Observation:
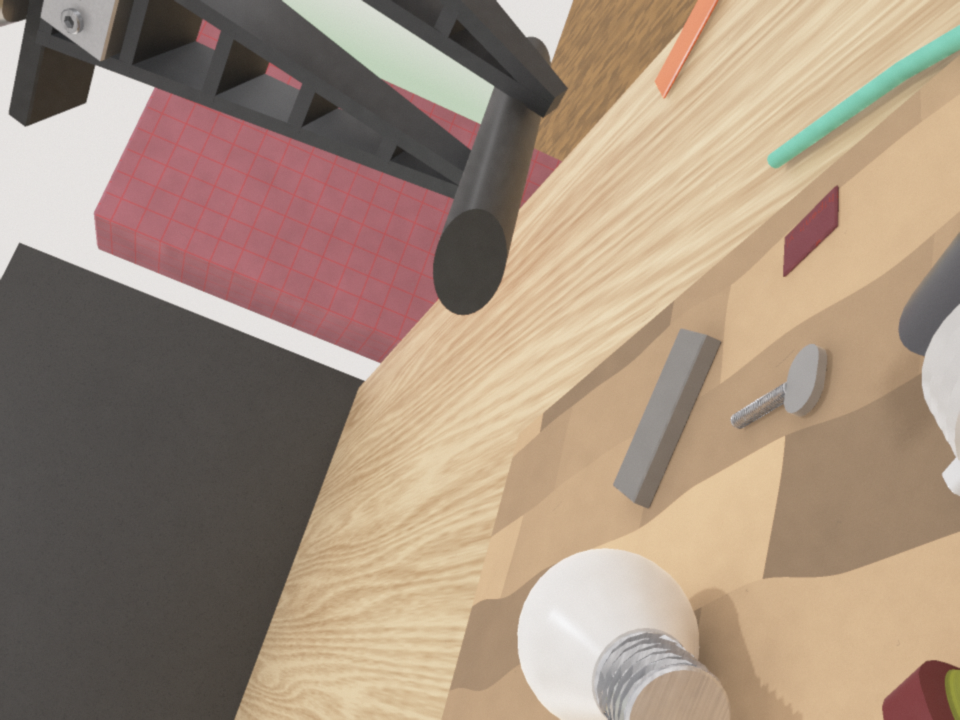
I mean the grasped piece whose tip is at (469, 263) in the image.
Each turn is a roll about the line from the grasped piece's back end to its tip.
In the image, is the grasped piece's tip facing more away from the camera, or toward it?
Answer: toward
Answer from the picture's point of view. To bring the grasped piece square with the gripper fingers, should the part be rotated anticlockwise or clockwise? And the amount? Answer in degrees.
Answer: clockwise, 13°
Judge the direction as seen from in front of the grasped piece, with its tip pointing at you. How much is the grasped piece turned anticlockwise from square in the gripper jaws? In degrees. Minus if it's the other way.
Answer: 13
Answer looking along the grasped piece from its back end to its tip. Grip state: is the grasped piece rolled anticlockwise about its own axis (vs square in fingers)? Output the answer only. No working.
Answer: no
